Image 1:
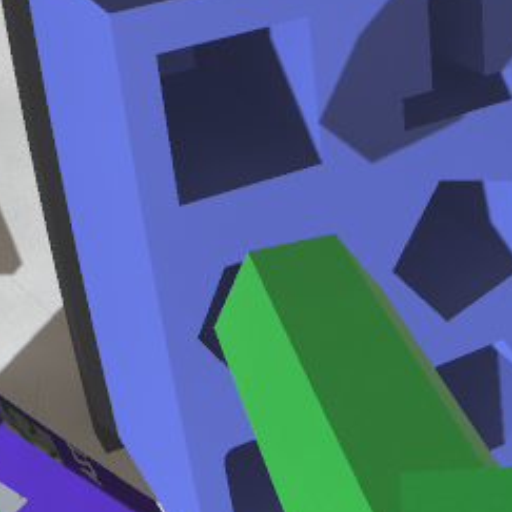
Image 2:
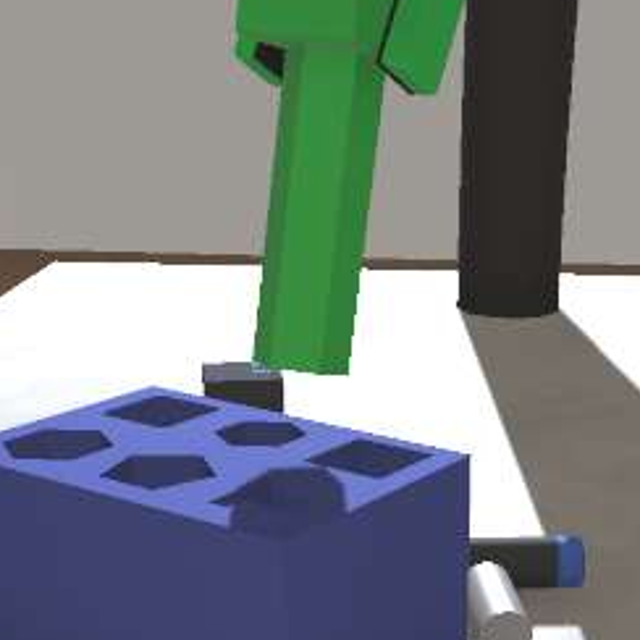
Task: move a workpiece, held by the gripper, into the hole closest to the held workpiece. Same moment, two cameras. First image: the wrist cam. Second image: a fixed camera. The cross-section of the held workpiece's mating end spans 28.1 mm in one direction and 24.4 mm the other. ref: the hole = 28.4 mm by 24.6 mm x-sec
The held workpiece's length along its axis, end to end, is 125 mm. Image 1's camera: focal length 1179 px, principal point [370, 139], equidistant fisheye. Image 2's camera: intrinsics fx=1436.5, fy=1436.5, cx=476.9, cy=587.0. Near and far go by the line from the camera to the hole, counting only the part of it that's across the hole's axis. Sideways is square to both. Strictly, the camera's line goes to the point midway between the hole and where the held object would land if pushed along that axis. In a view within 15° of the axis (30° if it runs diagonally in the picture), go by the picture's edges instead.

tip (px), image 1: [299, 309]
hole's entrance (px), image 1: [269, 313]
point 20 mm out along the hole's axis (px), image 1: [319, 366]
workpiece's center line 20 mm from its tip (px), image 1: [333, 375]
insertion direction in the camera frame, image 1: [-0.49, -0.33, 0.81]
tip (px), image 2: [300, 367]
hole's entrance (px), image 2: [260, 433]
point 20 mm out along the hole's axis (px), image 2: [258, 367]
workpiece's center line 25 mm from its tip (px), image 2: [310, 280]
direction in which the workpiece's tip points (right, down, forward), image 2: [-0.14, 0.96, 0.23]
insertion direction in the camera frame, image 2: [-0.02, 0.92, 0.39]
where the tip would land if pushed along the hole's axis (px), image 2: [302, 439]
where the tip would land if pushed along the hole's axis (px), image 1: [246, 254]
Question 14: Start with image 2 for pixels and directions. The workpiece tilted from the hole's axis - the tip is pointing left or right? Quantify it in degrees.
8.2° left
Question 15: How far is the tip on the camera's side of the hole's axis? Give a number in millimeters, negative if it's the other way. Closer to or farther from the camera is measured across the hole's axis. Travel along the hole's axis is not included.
6
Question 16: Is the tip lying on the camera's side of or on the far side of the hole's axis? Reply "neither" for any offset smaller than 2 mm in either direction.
camera's side
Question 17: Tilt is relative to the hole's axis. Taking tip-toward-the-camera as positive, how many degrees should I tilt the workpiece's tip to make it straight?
-8.7 degrees
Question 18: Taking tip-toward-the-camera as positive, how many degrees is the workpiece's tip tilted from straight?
8.7 degrees
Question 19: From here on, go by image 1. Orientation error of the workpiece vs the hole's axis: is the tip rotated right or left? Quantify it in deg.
9.8° right
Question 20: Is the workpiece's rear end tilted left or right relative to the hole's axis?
left
